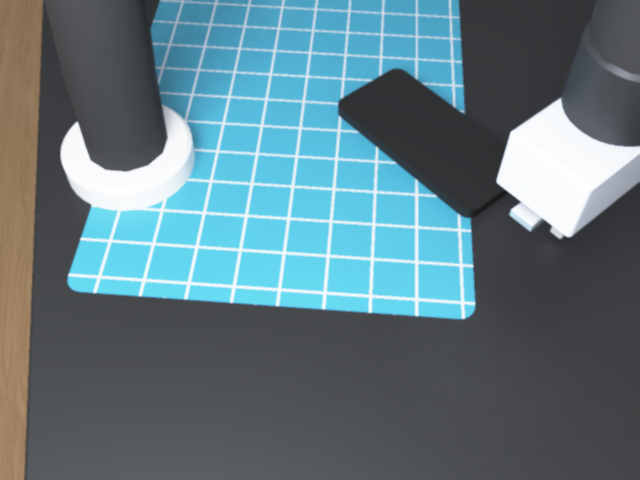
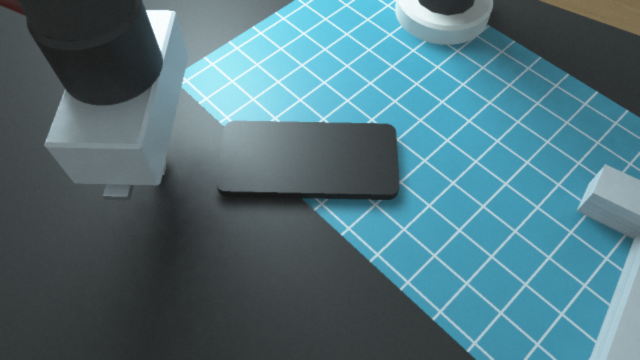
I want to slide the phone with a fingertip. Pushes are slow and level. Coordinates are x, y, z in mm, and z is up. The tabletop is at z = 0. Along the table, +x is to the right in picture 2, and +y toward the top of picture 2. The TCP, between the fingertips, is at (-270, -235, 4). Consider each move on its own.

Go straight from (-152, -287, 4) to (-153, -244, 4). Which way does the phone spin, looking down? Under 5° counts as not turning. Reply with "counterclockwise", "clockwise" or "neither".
neither

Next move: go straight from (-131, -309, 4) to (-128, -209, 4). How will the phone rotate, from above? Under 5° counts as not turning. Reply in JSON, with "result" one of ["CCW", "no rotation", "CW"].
{"result": "CCW"}

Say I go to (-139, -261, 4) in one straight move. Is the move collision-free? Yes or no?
No

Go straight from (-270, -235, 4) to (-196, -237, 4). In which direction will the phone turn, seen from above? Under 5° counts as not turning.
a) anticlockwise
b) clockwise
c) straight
c

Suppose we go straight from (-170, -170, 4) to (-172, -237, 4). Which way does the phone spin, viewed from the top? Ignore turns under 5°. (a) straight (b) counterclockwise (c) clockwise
b

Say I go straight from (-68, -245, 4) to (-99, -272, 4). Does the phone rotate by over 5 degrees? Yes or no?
Yes

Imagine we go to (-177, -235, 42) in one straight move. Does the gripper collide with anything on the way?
No

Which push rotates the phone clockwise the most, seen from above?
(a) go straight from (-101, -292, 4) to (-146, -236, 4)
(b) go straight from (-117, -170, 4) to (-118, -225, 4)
(b)

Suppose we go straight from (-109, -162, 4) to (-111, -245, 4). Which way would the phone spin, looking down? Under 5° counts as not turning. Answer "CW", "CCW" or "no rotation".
CW

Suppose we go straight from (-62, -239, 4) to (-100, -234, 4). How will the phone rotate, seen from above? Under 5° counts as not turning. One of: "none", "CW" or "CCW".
none
